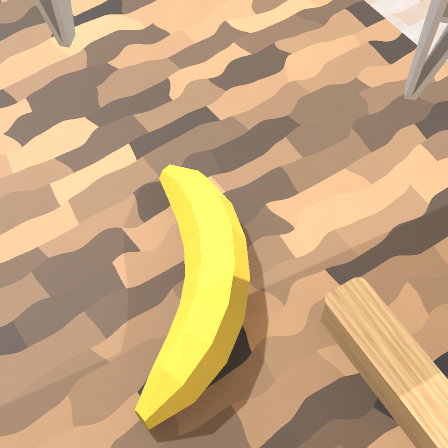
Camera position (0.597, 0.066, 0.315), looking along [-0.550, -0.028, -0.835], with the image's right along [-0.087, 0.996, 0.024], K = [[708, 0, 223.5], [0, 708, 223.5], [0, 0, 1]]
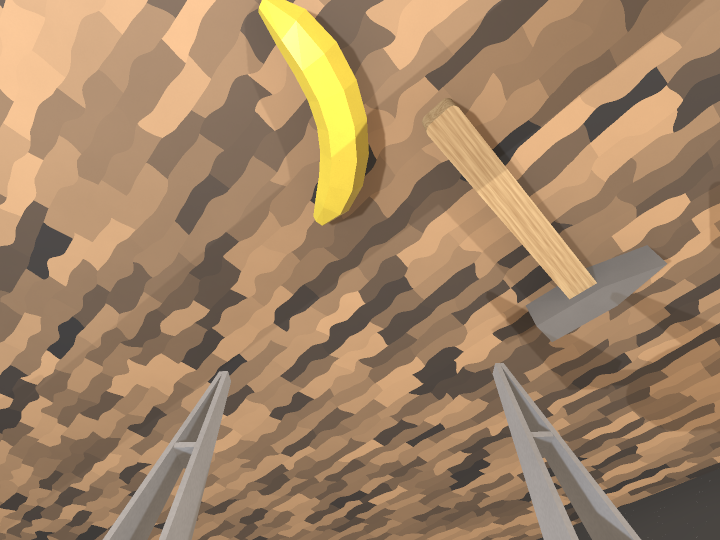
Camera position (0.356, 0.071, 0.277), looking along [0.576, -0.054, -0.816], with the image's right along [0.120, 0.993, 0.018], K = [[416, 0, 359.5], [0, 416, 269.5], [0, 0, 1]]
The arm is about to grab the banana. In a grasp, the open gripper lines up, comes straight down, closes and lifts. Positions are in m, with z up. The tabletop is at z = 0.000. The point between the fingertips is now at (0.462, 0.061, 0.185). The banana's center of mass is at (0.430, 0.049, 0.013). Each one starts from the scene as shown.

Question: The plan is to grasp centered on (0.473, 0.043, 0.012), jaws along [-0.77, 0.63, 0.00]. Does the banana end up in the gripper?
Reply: No

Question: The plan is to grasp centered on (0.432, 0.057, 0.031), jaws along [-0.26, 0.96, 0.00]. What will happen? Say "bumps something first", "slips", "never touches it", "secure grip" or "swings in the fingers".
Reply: never touches it
